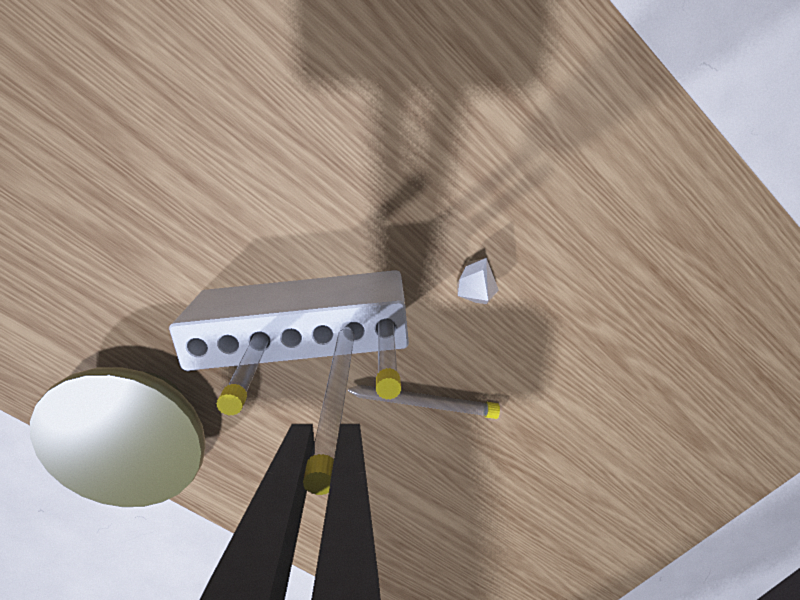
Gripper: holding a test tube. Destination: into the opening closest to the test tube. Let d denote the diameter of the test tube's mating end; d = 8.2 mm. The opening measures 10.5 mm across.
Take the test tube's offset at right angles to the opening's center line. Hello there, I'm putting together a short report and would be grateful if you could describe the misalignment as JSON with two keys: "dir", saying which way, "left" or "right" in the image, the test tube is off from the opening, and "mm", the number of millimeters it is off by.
{"dir": "left", "mm": 4}
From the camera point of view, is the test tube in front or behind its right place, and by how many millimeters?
In front, 2 mm
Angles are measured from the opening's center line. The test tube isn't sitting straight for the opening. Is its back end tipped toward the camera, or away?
Away
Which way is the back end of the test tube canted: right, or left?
It's canted left.
